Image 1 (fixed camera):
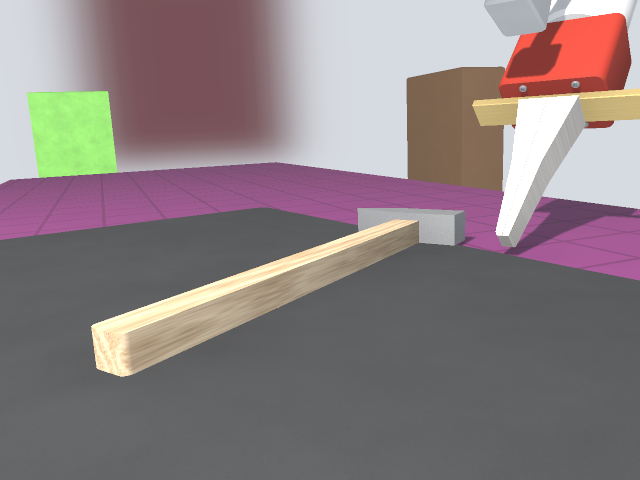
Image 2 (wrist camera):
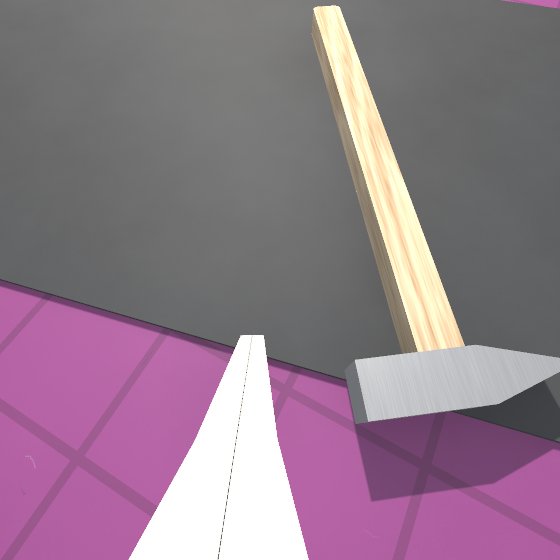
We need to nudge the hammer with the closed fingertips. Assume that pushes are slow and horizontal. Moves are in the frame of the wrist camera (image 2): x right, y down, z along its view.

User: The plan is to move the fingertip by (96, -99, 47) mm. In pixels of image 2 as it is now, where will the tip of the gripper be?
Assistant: (437, 148)

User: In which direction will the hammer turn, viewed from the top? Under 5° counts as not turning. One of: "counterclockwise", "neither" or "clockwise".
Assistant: clockwise

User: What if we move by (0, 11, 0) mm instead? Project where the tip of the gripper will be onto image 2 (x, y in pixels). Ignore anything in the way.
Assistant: (253, 377)

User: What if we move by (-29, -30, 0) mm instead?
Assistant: (179, 275)

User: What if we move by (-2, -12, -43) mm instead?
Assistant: (231, 337)
